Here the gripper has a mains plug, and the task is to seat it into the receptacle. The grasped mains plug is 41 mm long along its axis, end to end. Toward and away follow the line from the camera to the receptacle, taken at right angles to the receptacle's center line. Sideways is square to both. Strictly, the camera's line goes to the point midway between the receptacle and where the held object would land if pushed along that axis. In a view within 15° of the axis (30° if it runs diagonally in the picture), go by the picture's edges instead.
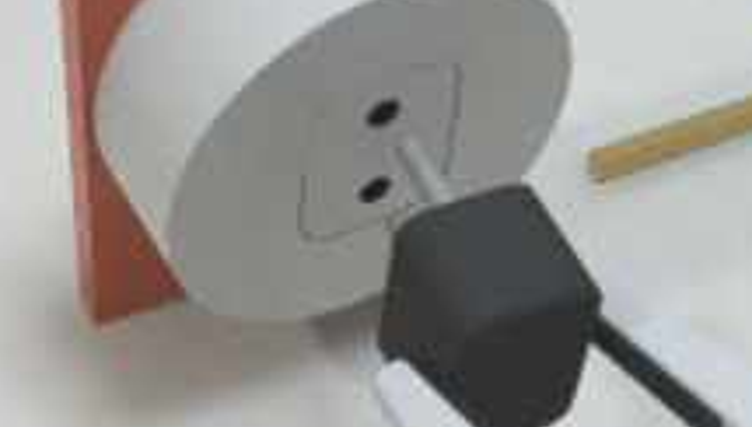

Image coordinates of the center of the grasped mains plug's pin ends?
(400, 182)
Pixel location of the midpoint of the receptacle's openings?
(379, 152)
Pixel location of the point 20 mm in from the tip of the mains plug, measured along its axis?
(455, 273)
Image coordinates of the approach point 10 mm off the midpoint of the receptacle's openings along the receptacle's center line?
(409, 193)
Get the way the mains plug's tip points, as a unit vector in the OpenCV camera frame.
[-0.39, -0.70, 0.59]
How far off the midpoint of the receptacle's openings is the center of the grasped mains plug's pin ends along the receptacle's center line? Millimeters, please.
8.9 mm
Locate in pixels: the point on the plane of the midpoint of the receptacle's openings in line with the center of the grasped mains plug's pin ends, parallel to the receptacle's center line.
(373, 145)
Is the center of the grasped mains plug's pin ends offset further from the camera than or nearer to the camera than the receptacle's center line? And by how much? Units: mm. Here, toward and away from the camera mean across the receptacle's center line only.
nearer, 2.8 mm
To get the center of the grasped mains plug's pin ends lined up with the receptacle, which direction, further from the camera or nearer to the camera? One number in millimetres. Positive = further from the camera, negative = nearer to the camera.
2.8
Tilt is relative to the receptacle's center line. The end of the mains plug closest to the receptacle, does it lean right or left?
It leans right.
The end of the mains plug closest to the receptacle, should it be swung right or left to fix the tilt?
It should be swung left.
